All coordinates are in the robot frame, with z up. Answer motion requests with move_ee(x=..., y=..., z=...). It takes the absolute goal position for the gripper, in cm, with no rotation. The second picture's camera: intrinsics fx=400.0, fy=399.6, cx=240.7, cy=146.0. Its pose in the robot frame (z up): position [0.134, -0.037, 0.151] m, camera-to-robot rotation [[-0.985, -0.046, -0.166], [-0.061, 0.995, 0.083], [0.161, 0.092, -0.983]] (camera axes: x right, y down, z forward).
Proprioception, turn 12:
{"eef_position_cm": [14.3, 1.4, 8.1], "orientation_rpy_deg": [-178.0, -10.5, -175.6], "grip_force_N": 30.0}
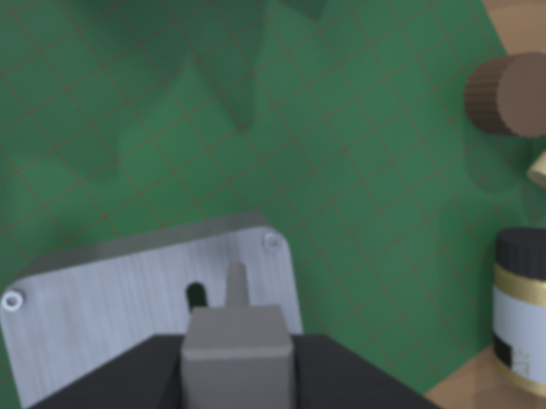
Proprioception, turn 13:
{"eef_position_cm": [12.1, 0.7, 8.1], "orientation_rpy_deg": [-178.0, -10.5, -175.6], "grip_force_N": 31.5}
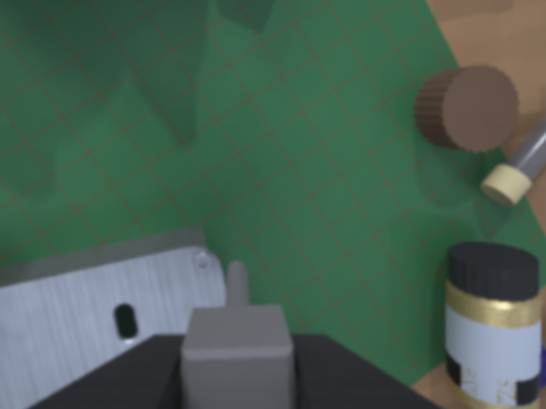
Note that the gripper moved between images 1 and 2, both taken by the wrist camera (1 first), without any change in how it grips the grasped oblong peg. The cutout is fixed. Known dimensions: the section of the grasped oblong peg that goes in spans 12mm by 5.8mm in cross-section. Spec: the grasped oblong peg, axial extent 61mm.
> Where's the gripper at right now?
[12.1, 0.7, 8.1]
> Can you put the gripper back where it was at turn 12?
move_ee(x=14.3, y=1.4, z=8.1)
